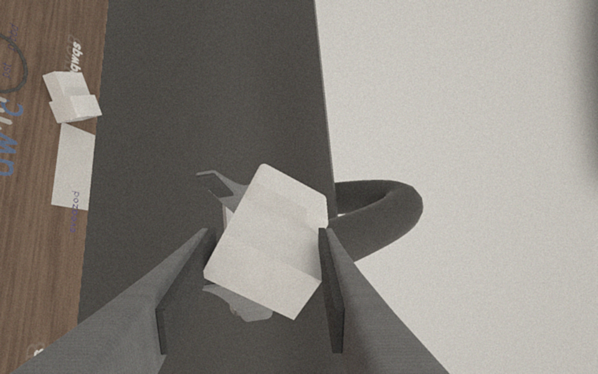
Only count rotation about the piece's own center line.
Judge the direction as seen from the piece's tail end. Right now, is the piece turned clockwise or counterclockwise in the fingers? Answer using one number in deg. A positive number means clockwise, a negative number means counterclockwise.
+29

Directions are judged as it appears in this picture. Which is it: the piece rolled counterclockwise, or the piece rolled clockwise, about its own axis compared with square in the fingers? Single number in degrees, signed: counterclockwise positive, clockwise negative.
-29
